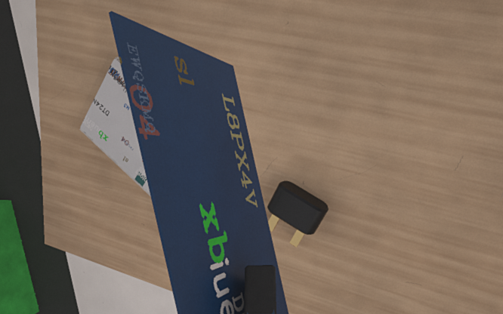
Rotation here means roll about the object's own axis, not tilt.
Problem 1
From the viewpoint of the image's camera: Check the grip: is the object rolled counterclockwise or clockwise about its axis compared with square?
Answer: Counterclockwise
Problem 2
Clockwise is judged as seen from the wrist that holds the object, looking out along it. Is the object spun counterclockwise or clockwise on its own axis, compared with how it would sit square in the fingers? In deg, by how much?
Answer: Counterclockwise, 24 deg
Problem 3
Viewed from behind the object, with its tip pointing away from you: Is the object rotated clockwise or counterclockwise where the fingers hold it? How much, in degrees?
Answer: Counterclockwise, 24 deg
